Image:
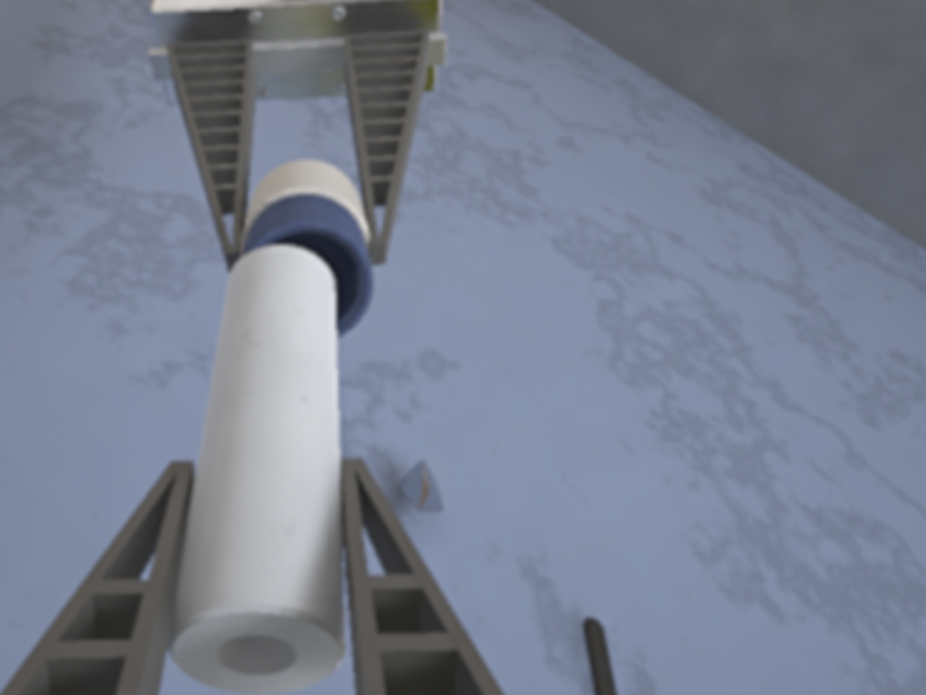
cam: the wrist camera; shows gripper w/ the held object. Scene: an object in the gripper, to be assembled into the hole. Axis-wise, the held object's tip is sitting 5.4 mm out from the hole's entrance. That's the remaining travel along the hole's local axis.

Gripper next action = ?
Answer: Tilt the object's tail end 15.9° toward the camera, pivoting on its leading end. Move the object 6.2 mm right and 1.4 mm away from the camera. Then push it straight in.
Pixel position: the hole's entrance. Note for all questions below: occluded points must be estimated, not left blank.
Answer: [306, 285]
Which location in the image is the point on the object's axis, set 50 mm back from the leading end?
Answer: [269, 462]
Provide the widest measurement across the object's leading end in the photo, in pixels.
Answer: 107 px
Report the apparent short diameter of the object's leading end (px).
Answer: 82 px
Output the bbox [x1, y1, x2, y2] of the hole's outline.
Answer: [252, 235, 359, 334]
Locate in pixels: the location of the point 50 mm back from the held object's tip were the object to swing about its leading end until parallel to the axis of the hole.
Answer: [272, 403]
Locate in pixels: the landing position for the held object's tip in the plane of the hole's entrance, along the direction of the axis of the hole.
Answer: [281, 280]
